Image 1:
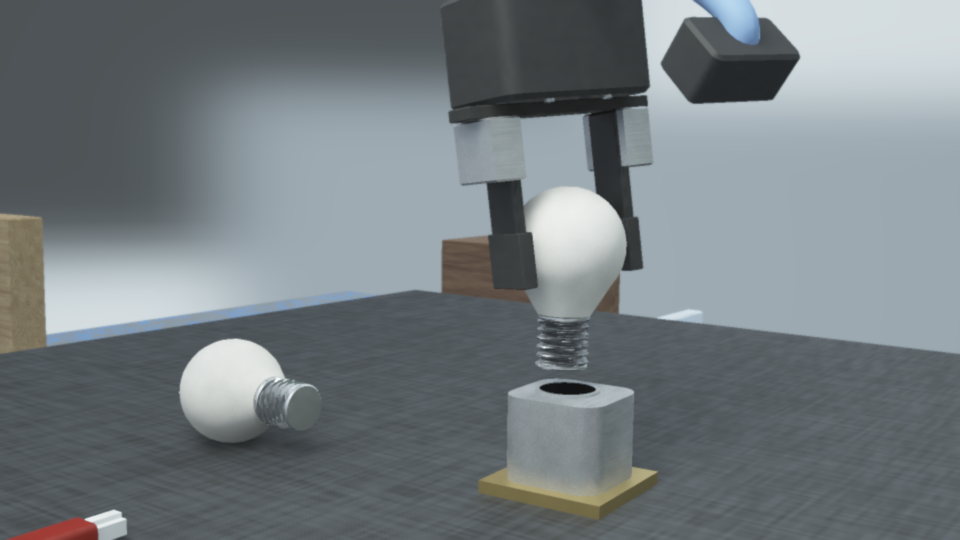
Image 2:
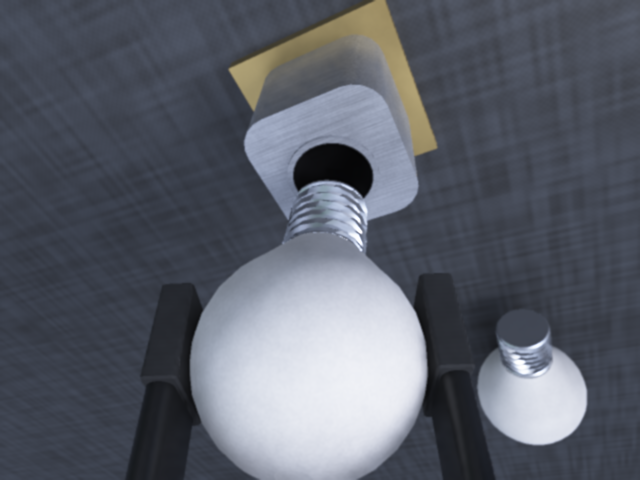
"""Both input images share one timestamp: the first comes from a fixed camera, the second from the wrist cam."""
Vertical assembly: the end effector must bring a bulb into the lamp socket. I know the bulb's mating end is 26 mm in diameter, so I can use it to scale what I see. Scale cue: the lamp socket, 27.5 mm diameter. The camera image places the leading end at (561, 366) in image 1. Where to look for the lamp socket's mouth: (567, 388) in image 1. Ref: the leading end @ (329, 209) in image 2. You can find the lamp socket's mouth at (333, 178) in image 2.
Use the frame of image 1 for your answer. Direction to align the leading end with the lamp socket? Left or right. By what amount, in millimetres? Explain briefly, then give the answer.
Leading end at (561, 366), lamp socket at (567, 388)
Gap along the axis ≈ 9.5 mm
Pushed straight in, it lands at (561, 385)
Its miss has a component of 6.6 px left
Scale that way ≈ 2.06 px/mm
Offset = 6.6 / 2.06 = 3.2 mm
=> Right, 3.2 mm

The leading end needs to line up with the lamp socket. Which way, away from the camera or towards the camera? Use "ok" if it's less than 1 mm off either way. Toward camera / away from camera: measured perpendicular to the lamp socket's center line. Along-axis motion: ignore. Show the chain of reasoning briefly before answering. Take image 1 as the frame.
Image 1: leading end at (561, 366), lamp socket at (567, 388)
Image 2: leading end at (329, 209), lamp socket at (333, 178)
Let g be the gap along the axis, d the offset away from image 1's camera, and s the offset to the right in image 1
s ≈ -3.2 mm
In image 1 it looks 10.5 mm out along the axis: 0.97 g + 0.22 d = 10.5
In image 2 it looks 10.7 mm out along the axis: 0.57 g + 0.68 d - 0.45 s = 10.7
Solving: g = 9.6 mm, d = 5.6 mm
=> Towards

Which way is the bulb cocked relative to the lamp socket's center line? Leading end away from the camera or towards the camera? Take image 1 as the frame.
Towards

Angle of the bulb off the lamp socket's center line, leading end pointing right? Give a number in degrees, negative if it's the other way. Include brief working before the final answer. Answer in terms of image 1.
Leading end at (561, 366)
50 mm back along its center line: (566, 264)
If it were straight, that would be at (563, 265)
The difference has a component of 2.4 px right
At about 2.07 px/mm, that's 2.4 / 2.07 = 1.2 mm
Its back end leans asin(1.2 / 50) = 1° that way, so its leading end points left
=> -1
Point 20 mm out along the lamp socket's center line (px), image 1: (568, 347)
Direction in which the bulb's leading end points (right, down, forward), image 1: [-0.04, 1.00, 0.09]
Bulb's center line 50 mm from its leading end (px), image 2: (313, 330)
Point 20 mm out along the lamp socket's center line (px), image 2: (330, 215)
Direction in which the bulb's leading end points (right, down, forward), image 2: [0.10, -0.67, 0.73]
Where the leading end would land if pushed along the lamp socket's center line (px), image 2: (330, 192)
